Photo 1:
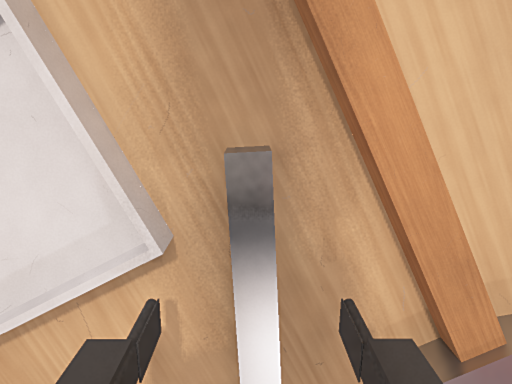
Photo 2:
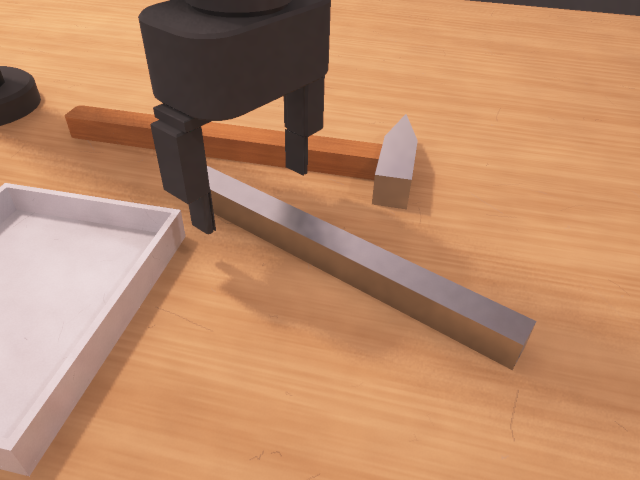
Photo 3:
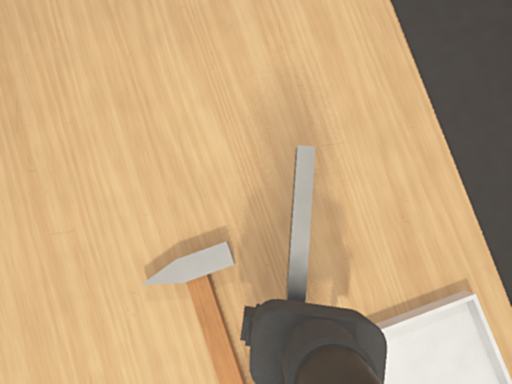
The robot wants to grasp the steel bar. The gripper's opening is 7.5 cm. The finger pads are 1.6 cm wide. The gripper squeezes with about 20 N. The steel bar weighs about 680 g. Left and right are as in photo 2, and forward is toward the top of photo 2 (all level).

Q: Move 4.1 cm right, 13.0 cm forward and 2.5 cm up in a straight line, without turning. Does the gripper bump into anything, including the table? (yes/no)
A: no
